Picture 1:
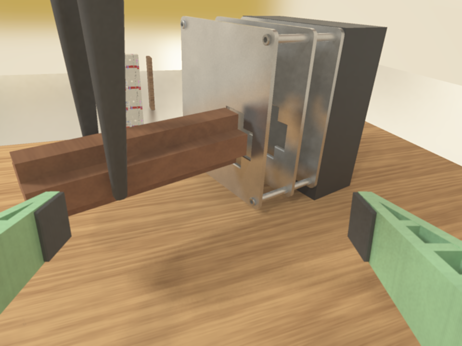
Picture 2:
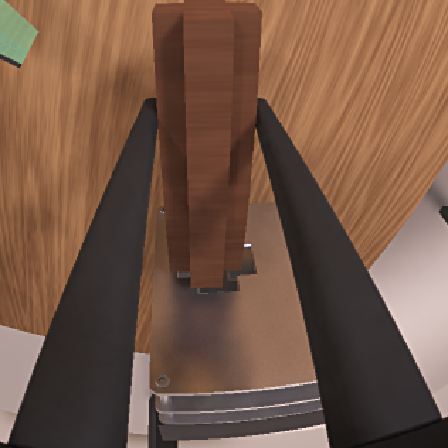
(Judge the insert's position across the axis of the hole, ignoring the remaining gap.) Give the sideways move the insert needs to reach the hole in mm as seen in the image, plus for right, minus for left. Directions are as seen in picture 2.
+6 mm
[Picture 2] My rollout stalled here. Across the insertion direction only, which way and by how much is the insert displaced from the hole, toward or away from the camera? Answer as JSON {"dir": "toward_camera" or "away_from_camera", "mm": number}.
{"dir": "toward_camera", "mm": 6}
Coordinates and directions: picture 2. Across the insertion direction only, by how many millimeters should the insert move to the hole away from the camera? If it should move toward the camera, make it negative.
+6 mm
